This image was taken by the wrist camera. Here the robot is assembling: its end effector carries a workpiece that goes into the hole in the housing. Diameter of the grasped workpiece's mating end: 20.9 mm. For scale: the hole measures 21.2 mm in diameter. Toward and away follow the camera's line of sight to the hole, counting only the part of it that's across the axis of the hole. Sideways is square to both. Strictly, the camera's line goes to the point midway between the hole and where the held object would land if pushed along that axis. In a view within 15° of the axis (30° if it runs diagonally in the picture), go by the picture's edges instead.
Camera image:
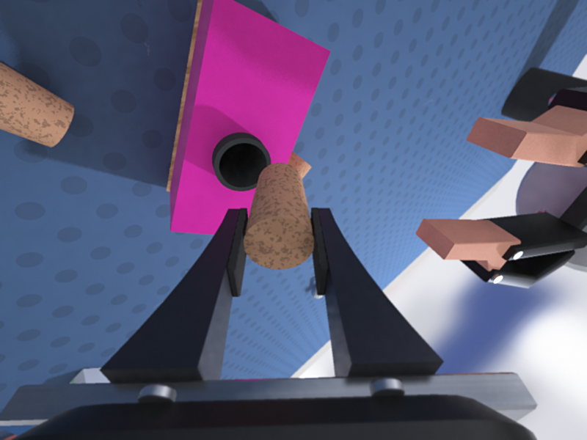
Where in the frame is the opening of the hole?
[243, 166]

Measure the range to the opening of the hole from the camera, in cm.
12.3 cm

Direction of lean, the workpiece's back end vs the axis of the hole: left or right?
Left

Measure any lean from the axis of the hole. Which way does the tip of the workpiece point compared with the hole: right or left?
Right

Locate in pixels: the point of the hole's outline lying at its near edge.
[231, 146]

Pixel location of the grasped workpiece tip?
[280, 182]

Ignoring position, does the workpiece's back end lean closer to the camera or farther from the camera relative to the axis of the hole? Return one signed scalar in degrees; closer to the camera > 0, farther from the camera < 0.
8

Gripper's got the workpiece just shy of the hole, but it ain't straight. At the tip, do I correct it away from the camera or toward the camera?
Toward

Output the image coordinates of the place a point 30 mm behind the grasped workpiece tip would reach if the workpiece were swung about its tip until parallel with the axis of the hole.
[307, 223]

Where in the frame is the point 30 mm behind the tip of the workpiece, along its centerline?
[279, 226]

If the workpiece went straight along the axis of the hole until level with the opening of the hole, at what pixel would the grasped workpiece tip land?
[271, 170]

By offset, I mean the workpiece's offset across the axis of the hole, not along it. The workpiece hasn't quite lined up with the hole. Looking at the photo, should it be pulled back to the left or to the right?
It should be pulled back to the left.

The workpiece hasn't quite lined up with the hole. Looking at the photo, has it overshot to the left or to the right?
It has overshot to the right.

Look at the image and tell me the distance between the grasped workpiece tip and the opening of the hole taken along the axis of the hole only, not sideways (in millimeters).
12.6 mm

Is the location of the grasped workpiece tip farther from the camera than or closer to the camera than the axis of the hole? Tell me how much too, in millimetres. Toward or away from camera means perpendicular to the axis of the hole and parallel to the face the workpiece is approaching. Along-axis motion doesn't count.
Farther, 8.7 mm

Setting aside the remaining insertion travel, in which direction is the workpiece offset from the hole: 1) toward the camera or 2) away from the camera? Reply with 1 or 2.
2
